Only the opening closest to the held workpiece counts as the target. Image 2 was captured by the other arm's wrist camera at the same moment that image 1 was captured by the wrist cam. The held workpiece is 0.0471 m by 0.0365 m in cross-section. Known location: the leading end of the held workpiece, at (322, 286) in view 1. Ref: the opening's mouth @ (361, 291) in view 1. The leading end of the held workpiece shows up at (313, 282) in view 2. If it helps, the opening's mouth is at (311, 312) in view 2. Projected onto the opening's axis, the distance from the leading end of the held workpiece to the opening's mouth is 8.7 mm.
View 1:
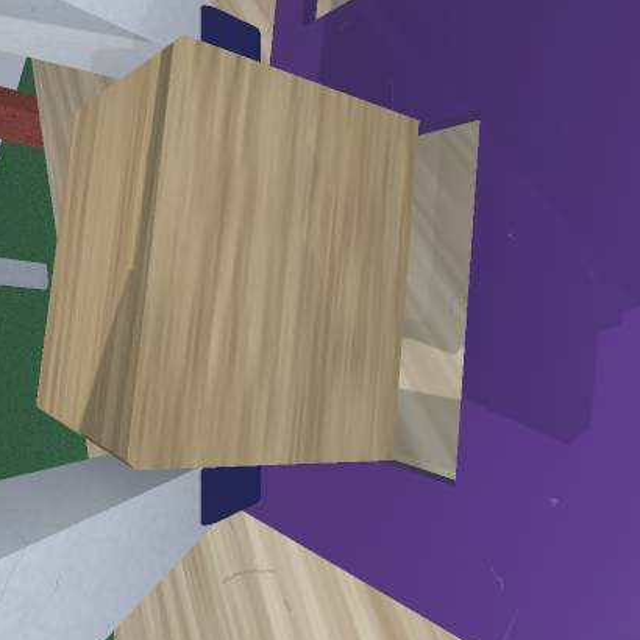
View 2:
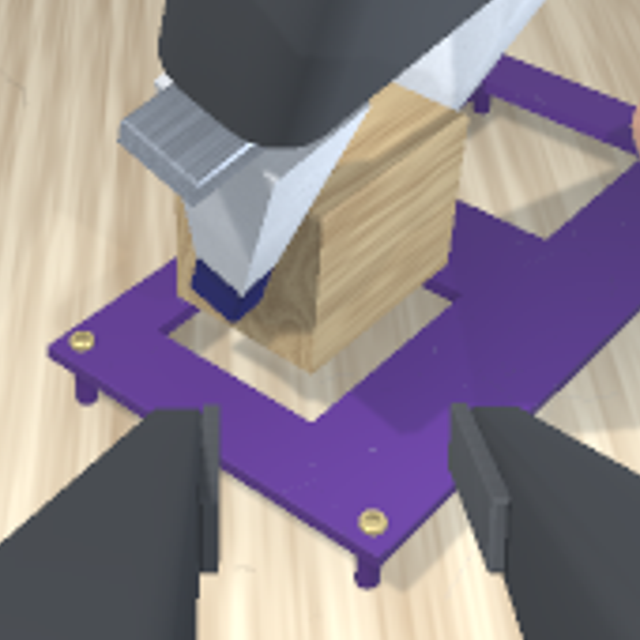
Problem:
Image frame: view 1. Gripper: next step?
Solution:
It's lined up and straight, so guide it straight in.
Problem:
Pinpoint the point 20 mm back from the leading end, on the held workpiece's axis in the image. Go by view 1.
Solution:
(218, 270)
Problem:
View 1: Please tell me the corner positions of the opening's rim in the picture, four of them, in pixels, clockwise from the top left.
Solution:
(298, 159), (480, 109), (454, 486), (273, 424)
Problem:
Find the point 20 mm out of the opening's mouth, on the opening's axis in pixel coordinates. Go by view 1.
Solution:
(265, 276)
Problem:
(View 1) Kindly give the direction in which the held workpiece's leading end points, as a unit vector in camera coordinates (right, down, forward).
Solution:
[0.85, 0.13, 0.51]
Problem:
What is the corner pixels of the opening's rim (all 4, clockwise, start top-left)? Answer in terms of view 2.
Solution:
(157, 330), (311, 218), (462, 294), (311, 422)
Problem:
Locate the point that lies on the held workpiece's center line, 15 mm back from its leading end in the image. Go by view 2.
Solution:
(317, 226)
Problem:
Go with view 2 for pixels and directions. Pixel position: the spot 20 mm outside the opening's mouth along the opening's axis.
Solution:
(315, 239)
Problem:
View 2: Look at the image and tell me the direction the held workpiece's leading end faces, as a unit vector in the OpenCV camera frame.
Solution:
[-0.01, 0.74, 0.68]
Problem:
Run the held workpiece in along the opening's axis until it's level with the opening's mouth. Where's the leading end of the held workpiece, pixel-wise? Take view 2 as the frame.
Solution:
(312, 312)
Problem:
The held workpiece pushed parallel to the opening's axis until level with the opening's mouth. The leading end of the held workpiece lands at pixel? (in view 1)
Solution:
(362, 291)
